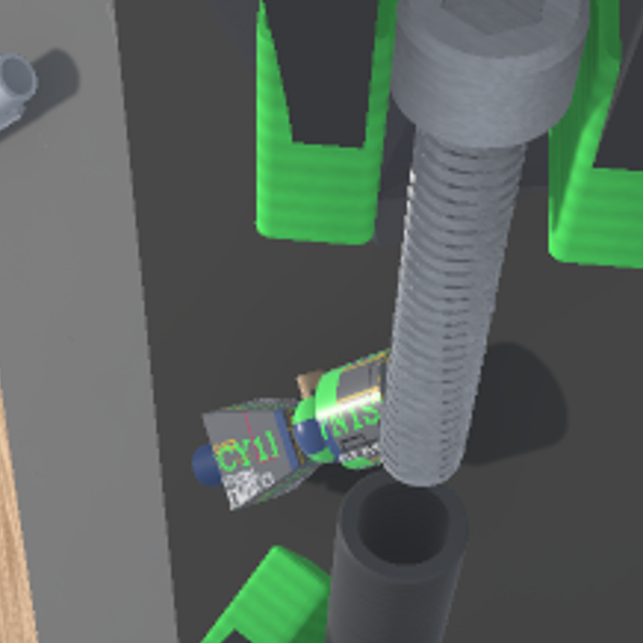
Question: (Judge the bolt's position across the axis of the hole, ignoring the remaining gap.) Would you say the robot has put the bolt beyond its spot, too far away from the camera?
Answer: Yes
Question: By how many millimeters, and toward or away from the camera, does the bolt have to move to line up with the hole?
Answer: 4.7 mm toward the camera.
